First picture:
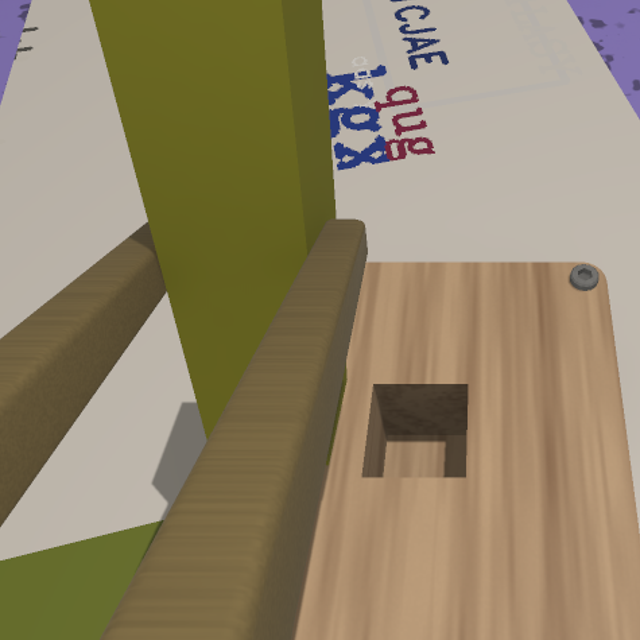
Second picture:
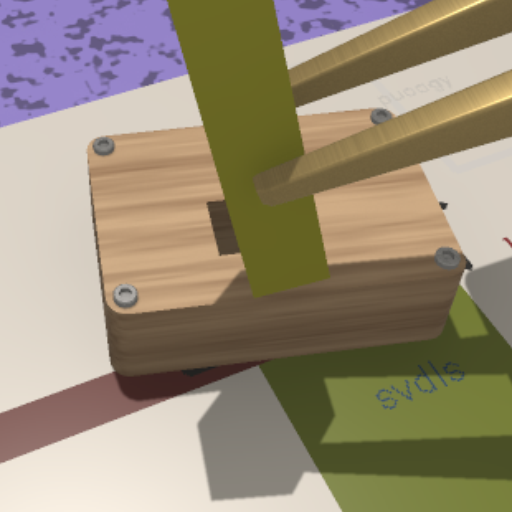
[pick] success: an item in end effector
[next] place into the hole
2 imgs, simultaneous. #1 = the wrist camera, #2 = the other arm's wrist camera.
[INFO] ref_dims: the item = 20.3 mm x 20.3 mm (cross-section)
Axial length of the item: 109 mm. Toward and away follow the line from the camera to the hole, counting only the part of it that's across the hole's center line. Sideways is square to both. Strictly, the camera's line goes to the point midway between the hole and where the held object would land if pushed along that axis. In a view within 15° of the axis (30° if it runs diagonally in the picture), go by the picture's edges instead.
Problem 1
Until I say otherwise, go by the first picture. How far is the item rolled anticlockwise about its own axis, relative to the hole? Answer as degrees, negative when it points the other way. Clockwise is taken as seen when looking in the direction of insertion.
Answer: 0

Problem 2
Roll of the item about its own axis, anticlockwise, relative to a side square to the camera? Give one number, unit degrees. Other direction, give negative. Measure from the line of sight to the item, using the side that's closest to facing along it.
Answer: -20

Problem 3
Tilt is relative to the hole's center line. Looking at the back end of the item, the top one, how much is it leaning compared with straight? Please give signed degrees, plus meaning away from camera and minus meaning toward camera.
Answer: +10°

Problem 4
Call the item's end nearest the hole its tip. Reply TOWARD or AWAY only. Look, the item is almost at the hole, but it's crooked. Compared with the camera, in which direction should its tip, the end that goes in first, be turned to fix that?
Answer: AWAY

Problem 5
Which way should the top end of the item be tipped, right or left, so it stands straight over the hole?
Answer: It should be tipped left.

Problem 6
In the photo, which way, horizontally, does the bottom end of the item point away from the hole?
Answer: Left

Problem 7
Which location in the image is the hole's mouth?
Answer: (417, 428)

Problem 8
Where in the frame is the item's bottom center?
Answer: (284, 421)

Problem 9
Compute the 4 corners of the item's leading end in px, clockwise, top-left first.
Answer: (249, 383), (340, 387), (323, 463), (222, 459)

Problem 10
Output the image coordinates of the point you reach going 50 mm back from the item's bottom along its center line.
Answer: (250, 200)

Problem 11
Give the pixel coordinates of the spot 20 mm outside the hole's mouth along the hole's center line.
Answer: (408, 381)

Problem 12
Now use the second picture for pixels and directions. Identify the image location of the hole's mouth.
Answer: (247, 224)

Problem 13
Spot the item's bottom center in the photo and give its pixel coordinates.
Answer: (283, 262)

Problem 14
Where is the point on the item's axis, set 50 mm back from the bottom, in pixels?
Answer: (249, 125)

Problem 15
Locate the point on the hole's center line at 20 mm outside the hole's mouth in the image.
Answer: (251, 178)

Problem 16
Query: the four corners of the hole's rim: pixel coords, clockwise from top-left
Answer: (206, 202), (273, 194), (289, 247), (219, 255)

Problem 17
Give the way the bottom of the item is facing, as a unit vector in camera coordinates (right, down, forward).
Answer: [0.26, 0.74, 0.62]

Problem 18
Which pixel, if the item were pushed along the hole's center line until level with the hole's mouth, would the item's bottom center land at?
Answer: (279, 288)

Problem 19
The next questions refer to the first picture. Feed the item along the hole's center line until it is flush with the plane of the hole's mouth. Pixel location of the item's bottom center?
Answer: (298, 446)

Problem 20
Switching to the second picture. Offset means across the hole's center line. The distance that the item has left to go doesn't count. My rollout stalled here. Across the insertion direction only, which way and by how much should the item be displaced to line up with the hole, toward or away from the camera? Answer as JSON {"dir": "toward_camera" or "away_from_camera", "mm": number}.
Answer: {"dir": "away_from_camera", "mm": 21.4}

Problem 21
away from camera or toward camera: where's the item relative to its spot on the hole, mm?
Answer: toward camera, 21.4 mm
